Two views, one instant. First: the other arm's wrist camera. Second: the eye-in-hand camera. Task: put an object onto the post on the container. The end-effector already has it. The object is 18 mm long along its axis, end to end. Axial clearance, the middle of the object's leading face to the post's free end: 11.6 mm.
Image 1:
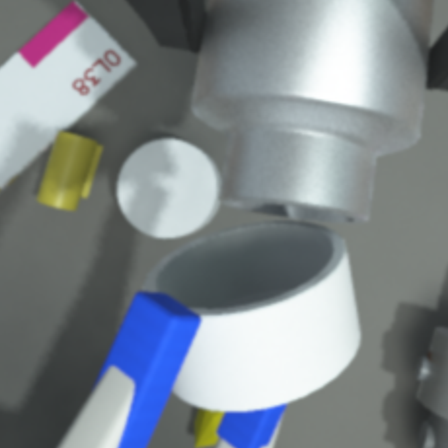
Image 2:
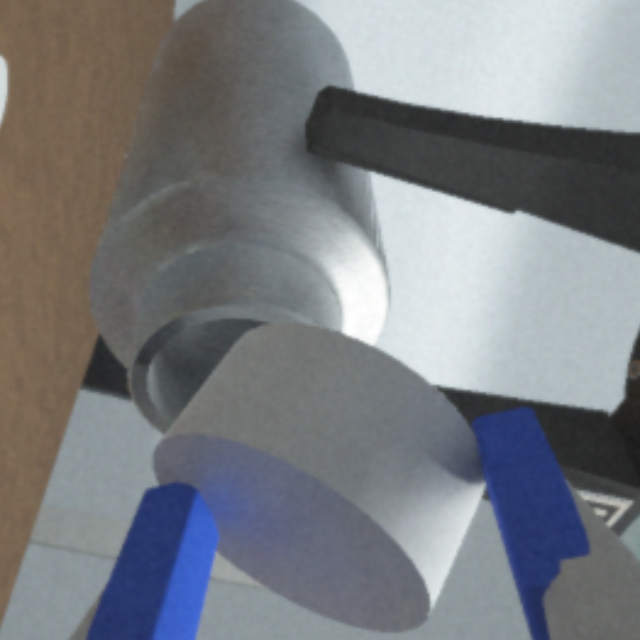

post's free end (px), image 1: (293, 212)
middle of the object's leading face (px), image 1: (245, 261)
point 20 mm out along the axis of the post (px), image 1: (280, 308)
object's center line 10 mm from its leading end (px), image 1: (255, 308)
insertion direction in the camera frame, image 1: [0.13, -0.98, 0.18]
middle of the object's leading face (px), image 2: (351, 426)
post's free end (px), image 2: (238, 387)
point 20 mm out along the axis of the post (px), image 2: (232, 497)
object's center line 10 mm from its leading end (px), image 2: (316, 485)
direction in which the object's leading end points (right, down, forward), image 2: [0.45, -0.67, 0.59]
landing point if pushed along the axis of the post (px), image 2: (345, 367)
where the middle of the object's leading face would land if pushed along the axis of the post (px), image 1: (254, 200)
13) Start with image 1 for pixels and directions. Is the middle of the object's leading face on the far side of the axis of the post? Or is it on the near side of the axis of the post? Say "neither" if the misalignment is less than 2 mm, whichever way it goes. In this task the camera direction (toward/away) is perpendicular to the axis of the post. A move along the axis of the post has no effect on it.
near side
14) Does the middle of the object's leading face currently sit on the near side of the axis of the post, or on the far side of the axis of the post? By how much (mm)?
near side, 13.9 mm
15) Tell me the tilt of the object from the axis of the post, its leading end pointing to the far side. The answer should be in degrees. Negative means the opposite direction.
-27.1
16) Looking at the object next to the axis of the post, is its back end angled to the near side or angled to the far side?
far side
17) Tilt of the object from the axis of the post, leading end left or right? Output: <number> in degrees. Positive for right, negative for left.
-17.8
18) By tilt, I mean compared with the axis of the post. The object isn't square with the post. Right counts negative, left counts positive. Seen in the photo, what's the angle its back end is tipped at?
-17.8°
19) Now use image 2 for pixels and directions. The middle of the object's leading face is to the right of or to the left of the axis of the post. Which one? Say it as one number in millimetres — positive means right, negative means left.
15.7
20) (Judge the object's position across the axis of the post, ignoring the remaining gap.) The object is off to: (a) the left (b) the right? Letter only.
b
